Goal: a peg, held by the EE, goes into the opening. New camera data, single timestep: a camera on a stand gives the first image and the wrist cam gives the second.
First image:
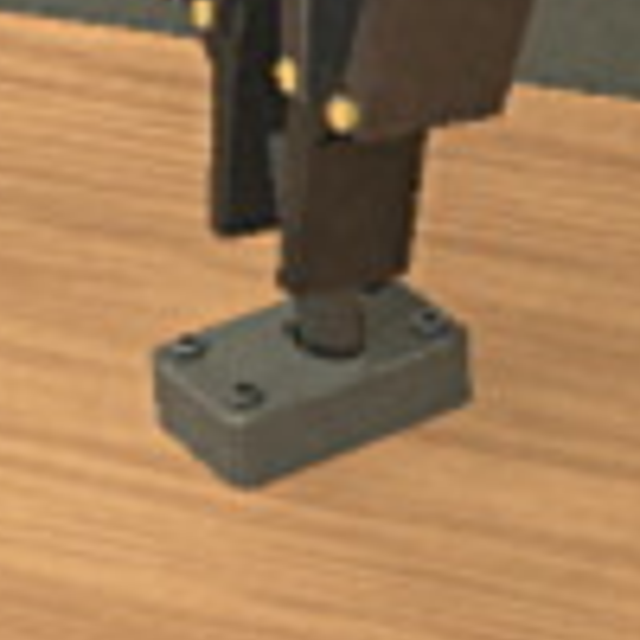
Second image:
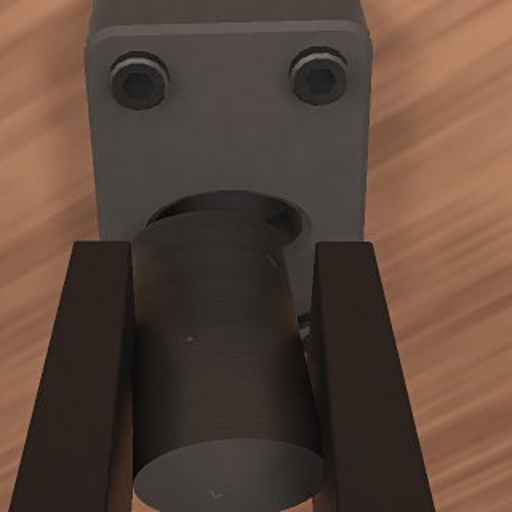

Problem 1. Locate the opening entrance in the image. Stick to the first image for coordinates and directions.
(324, 335)
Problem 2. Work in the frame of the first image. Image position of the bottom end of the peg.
(331, 329)
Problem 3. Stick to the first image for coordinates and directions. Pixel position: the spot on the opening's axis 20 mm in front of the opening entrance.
(316, 227)
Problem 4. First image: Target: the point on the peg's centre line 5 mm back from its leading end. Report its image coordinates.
(327, 302)
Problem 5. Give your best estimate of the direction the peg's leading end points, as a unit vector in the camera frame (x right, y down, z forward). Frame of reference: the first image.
[0.11, 0.90, 0.42]
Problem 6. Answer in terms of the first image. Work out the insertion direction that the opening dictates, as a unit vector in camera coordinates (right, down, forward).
[0.04, 0.90, 0.44]
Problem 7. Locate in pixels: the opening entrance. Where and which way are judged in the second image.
(228, 231)
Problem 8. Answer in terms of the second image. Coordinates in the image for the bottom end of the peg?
(205, 245)
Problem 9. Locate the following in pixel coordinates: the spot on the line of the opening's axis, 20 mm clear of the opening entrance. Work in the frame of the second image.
(233, 363)
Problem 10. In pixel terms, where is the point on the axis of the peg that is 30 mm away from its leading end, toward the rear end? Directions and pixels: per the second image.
(229, 454)
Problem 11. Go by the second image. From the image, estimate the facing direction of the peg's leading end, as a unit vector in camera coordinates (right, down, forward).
[-0.08, -0.44, 0.90]
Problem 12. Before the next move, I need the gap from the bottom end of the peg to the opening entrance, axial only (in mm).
2.3 mm
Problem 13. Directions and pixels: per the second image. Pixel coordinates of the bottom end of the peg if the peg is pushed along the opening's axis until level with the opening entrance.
(205, 232)
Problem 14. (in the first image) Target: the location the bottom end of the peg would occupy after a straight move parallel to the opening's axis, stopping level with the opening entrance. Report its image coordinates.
(332, 342)
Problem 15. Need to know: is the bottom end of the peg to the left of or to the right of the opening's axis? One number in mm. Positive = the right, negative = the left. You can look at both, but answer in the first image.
1.3
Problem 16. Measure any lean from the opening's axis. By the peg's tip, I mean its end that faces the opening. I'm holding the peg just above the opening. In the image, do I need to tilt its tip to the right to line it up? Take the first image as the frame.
No
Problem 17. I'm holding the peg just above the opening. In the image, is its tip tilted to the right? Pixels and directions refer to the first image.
Yes
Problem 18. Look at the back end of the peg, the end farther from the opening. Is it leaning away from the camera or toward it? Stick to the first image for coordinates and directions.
Away
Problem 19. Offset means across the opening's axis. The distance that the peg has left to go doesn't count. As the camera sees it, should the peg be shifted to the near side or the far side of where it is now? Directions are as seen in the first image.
the far side
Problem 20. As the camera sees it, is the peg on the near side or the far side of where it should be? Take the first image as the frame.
the near side
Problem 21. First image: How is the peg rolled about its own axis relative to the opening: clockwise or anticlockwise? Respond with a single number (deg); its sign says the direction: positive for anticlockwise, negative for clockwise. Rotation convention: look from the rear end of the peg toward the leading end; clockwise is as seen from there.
-1
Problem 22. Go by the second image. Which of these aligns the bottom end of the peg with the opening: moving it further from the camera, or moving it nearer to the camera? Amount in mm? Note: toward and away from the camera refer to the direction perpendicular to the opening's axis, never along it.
Nearer, 0.1 mm
